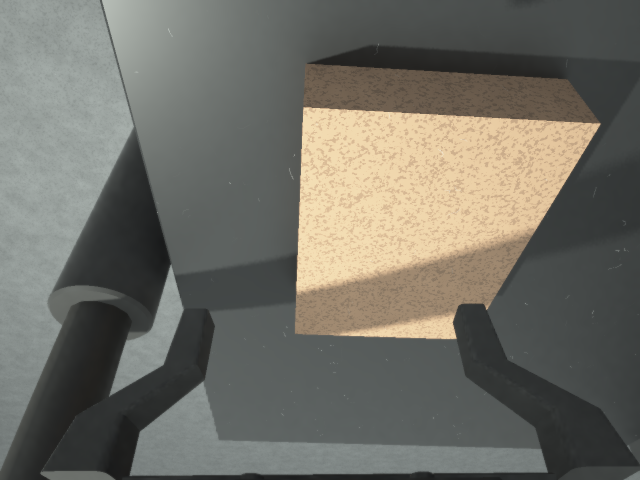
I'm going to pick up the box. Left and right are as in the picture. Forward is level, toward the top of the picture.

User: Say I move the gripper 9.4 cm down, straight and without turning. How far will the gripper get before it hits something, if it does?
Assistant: All the way

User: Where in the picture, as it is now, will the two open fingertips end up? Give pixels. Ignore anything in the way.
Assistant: [245, 141] and [412, 136]

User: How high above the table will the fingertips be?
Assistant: 6.6 cm

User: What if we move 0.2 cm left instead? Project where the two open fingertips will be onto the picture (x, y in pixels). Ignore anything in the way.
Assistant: [205, 318] and [449, 314]

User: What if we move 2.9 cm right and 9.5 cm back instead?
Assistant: [309, 427] and [471, 425]
